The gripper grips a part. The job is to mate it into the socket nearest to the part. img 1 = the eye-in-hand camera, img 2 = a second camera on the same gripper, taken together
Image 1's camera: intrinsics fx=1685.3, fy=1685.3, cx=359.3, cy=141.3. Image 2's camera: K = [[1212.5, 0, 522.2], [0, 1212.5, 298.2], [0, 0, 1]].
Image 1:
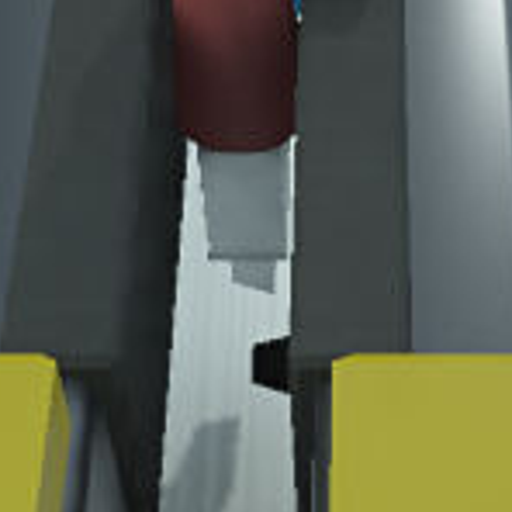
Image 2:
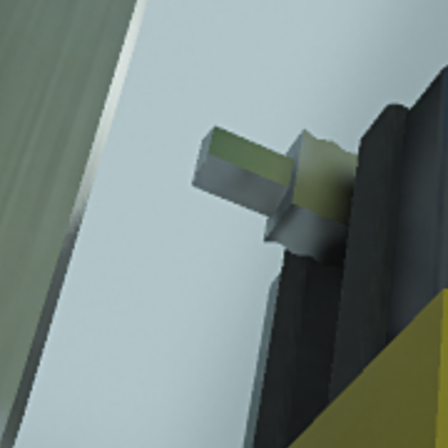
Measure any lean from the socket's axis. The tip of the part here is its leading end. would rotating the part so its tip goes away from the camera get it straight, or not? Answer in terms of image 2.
no
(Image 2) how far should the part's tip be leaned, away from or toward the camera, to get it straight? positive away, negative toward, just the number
-2°
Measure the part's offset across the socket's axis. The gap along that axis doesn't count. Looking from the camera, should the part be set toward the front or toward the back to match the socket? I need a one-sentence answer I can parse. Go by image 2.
It should be set toward the front.
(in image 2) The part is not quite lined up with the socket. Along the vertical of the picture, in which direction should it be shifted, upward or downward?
Downward
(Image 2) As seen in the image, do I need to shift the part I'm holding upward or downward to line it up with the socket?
downward
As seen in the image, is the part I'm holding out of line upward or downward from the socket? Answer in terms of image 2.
upward
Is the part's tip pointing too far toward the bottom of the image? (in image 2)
Yes
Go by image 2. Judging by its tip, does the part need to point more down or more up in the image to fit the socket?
up
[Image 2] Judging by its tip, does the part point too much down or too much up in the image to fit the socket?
down
